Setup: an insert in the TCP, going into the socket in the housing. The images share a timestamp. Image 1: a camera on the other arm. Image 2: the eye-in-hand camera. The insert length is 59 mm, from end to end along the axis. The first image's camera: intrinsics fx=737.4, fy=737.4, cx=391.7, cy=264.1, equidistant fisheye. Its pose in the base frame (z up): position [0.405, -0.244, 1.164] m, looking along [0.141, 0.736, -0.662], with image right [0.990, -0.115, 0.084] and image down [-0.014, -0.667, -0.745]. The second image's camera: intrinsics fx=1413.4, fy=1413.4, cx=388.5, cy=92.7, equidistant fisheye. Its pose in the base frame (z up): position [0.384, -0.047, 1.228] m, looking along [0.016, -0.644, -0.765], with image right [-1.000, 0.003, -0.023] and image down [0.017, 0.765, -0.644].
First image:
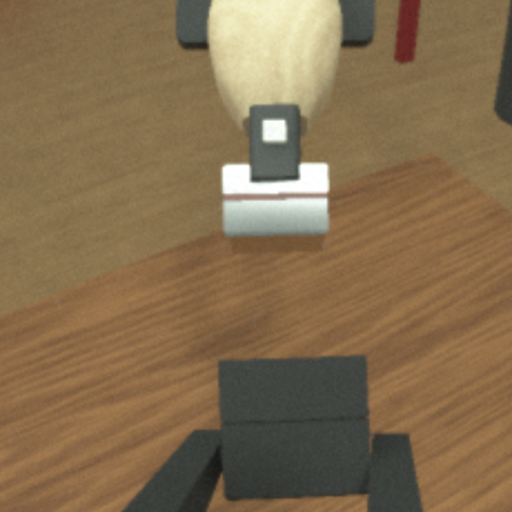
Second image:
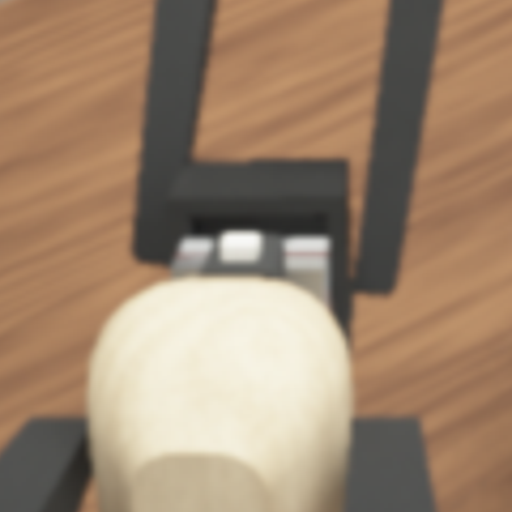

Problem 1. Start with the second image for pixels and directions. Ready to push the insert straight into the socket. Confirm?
No. Move the insert 0.8 mm to the left and 4.4 mm away from the viewer. Then push it straight in.

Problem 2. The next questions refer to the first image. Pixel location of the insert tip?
[277, 244]

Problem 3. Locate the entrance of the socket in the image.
[291, 359]

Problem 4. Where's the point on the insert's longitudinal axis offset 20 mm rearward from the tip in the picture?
[275, 140]

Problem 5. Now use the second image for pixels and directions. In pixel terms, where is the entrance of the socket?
[258, 283]

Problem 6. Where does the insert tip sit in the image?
[259, 306]

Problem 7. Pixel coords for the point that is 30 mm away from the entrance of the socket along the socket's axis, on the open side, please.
[237, 361]

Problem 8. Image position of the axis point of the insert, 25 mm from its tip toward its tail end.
[239, 381]

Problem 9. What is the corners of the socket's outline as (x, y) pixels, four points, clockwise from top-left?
[190, 220], [322, 219], [326, 344], [197, 345]

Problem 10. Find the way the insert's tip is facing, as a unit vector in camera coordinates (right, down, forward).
[0.00, -0.19, 0.98]

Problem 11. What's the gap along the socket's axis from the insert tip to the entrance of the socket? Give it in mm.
21.1 mm

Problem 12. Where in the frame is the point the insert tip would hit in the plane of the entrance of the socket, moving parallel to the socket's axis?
[272, 256]

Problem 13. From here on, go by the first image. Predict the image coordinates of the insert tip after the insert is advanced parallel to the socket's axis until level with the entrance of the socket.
[280, 359]
